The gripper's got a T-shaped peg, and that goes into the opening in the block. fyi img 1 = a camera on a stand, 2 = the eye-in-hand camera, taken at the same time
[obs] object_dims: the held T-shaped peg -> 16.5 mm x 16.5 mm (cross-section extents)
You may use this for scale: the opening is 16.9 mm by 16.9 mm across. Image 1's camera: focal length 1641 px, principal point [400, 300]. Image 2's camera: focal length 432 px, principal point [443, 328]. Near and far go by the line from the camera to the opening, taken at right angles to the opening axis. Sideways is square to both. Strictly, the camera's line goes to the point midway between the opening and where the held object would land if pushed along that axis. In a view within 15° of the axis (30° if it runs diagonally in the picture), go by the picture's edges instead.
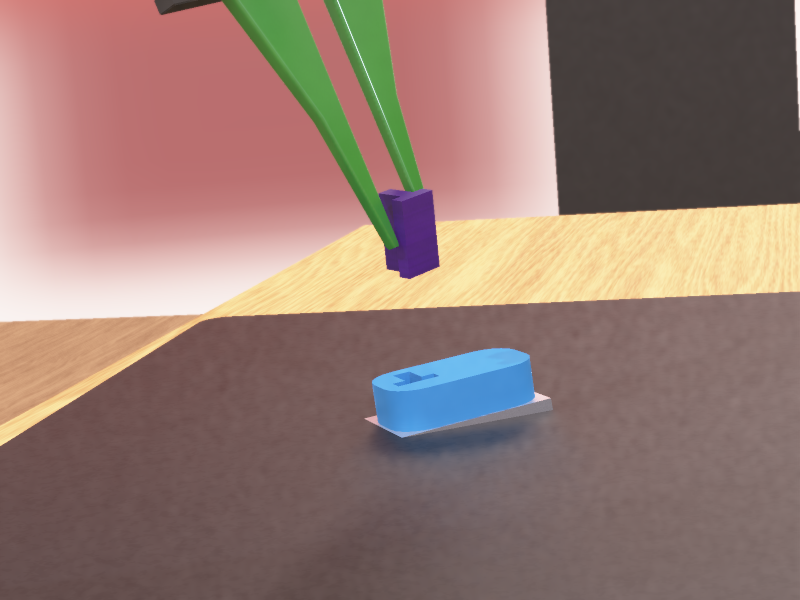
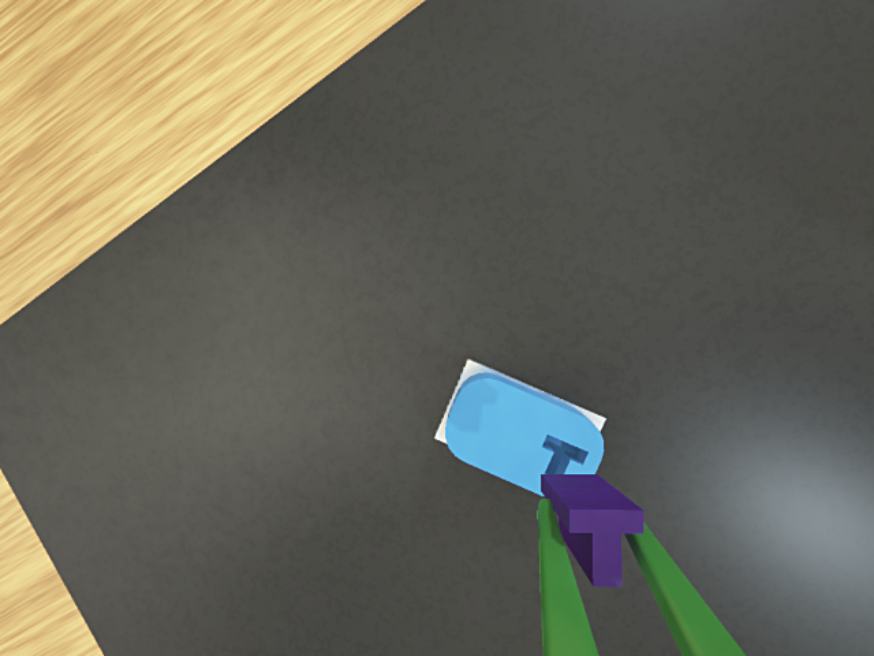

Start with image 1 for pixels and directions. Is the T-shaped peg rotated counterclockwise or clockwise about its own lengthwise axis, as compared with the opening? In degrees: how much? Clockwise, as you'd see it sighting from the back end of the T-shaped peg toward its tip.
23° counterclockwise
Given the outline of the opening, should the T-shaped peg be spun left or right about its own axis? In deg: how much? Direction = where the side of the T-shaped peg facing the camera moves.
23° left
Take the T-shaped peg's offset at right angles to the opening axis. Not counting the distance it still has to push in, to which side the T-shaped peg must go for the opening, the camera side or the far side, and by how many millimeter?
To the camera side, 2 mm.
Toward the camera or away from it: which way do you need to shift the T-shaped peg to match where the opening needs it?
Toward
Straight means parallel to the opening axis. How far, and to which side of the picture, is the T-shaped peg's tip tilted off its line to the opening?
2° to the left
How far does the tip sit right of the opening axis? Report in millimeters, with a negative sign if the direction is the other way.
5
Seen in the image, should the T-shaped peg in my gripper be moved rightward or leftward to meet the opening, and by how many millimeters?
Leftward, 5 mm
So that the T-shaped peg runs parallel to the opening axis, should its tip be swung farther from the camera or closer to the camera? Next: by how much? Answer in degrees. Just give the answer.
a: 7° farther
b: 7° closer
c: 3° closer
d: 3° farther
b
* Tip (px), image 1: [408, 269]
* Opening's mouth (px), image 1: [409, 377]
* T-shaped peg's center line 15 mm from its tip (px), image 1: [404, 231]
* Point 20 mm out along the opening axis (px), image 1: [402, 325]
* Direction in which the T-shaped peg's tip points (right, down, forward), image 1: [0.10, 0.94, 0.31]
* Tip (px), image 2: [569, 503]
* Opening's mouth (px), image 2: [559, 463]
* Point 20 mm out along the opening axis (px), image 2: [571, 484]
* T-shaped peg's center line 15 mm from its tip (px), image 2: [586, 523]
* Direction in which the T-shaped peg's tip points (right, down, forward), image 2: [0.01, 0.07, 1.00]
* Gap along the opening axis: 40 mm
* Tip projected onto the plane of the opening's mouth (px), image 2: [545, 455]
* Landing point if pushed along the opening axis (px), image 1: [424, 374]
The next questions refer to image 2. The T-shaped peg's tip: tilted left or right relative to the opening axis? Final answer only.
Left
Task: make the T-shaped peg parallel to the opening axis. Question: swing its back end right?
No
